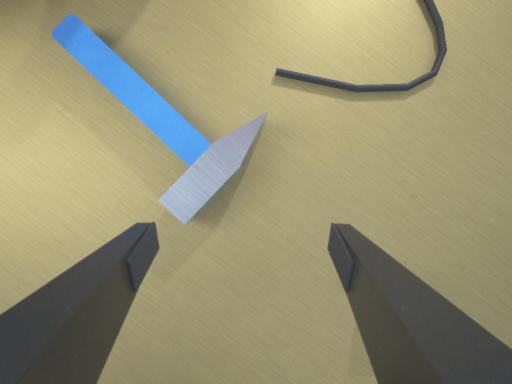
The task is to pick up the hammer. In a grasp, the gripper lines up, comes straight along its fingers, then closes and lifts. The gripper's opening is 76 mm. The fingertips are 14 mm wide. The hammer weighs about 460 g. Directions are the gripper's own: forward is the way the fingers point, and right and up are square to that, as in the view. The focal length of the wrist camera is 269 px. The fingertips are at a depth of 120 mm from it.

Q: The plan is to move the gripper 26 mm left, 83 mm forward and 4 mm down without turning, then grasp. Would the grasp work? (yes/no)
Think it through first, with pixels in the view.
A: Open fingertips: [159, 175] and [264, 175]
Their height above the table: 25 mm
Way in: clear.
The fingers overlap it by 4 mm from their tips.
They meet a corner or a slope.
That's too steep for friction to hold.
Answer: no
